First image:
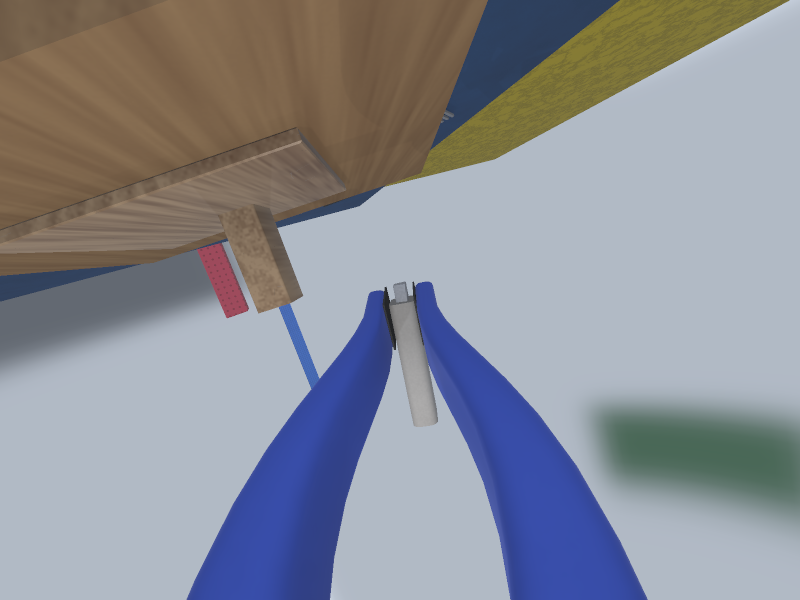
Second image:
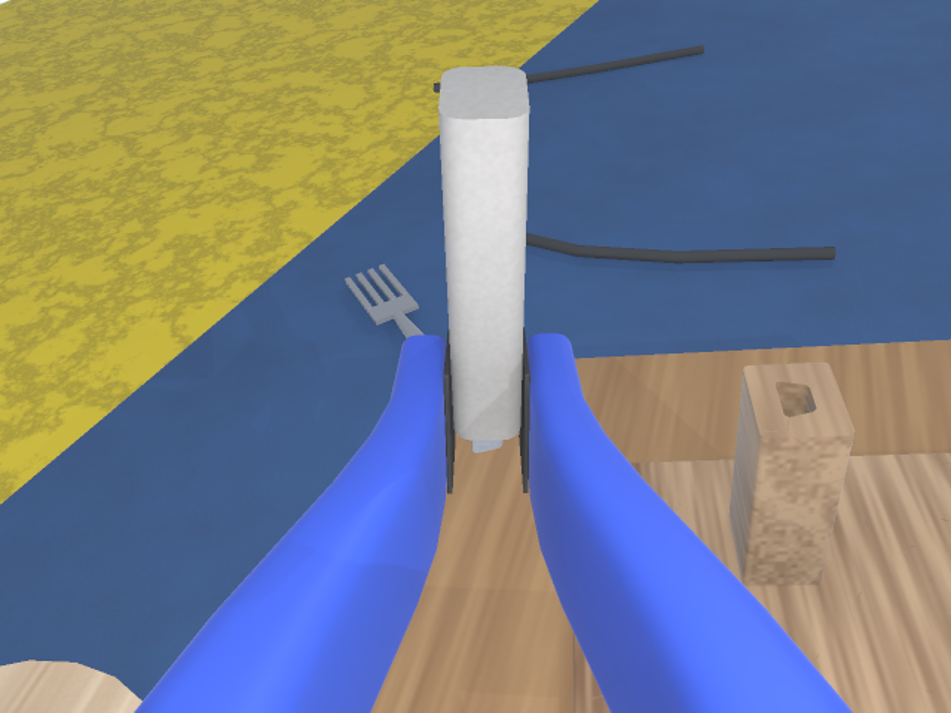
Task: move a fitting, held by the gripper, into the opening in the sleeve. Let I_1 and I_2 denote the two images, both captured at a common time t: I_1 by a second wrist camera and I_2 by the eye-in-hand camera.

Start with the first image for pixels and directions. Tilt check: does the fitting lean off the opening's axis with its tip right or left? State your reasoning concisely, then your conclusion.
Tip at (399, 283)
50 mm back along its center line: (425, 415)
If it were straight, that would be at (440, 410)
The difference has a component of 15.7 px left
At about 2.67 px/mm, that's 15.7 / 2.67 = 5.9 mm
Its back end leans asin(5.9 / 50) = 7° that way, so its tip points right
Answer: right

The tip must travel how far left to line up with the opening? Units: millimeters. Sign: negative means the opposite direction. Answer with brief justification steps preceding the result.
Tip at (399, 283), opening at (282, 304)
Gap along the axis ≈ 5.0 mm
Pushed straight in, it lands at (394, 269)
Its miss has a component of 117.3 px right
Scale that way ≈ 2.81 px/mm
Offset = 117.3 / 2.81 = 41.7 mm
Answer: 41.7

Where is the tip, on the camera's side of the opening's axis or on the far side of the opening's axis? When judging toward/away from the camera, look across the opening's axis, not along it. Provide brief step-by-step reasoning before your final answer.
The first image: tip at (399, 283), opening at (282, 304)
The second image: tip at (487, 434), opening at (796, 398)
Let g be the gap along the axis, d the offset away from the first image's camera, and s the offset to the right in the first image
s ≈ 41.7 mm
In the first image it looks 6.8 mm out along the axis: 1.0 g - 0.07 d + 0.01 s = 6.8
In the second image it looks -11.7 mm out along the axis: 0.75 g + 0.66 d - 0.06 s = -11.7
Solving: g = 5.0 mm, d = -19.6 mm
Answer: camera's side
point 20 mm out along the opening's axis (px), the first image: (301, 352)
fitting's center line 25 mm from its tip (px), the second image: (485, 292)
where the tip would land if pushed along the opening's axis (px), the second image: (491, 459)

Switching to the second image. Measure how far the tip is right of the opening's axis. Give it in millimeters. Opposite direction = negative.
-44.1
